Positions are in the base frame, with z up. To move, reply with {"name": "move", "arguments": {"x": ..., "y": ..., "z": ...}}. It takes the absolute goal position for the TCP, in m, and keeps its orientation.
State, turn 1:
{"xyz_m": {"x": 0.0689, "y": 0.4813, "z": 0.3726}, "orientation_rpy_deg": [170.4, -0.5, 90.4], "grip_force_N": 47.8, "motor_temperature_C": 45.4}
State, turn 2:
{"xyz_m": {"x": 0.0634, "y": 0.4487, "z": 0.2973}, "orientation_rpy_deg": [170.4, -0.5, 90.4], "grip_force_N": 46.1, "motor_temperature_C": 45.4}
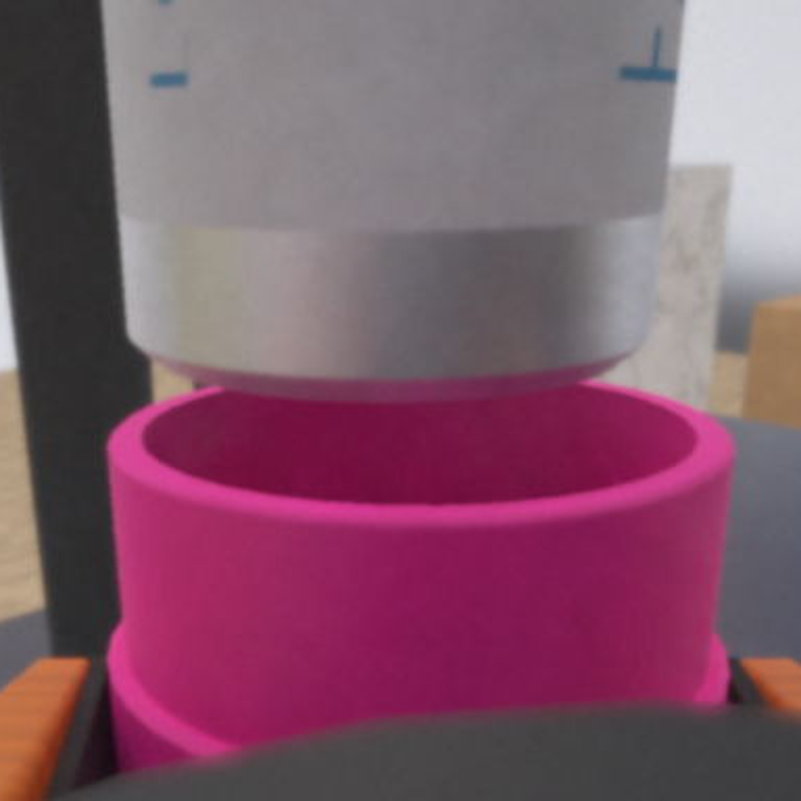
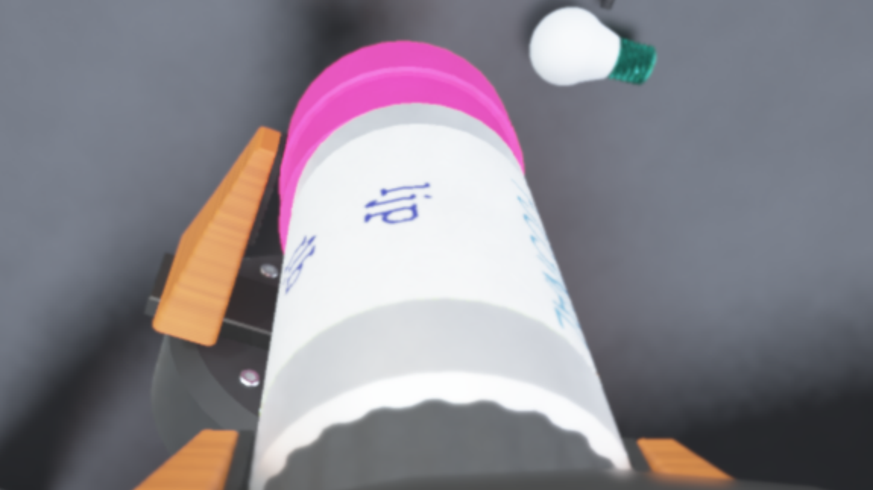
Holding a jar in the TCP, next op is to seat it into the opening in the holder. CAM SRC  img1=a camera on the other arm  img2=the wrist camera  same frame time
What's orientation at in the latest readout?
[170.4, -0.5, 90.4]
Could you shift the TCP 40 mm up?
{"name": "move", "arguments": {"x": 0.0634, "y": 0.4487, "z": 0.3373}}
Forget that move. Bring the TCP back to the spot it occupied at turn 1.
{"name": "move", "arguments": {"x": 0.0689, "y": 0.4813, "z": 0.3726}}
